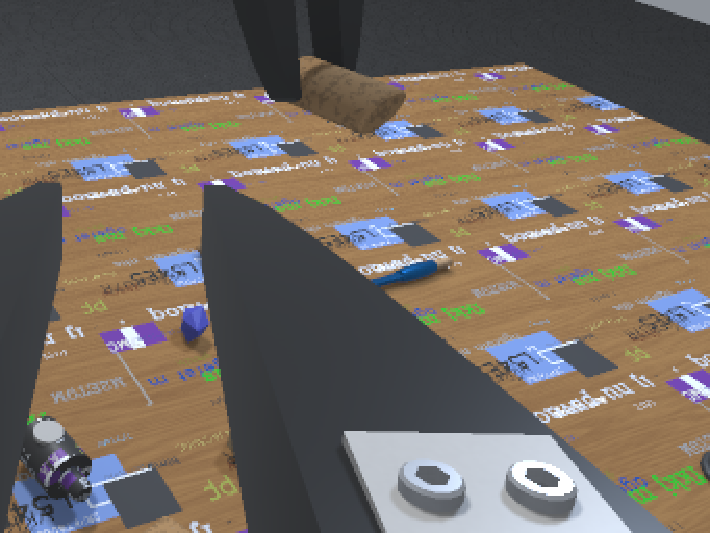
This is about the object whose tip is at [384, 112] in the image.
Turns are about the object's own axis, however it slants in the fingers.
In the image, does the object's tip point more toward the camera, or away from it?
Toward
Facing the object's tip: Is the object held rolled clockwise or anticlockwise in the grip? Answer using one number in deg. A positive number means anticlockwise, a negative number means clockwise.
28
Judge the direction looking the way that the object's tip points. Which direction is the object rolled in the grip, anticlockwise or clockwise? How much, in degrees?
Clockwise, 28°
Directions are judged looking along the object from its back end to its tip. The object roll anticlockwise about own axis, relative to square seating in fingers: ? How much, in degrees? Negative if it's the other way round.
-28
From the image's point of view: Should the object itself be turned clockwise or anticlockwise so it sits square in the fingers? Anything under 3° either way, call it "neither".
Clockwise
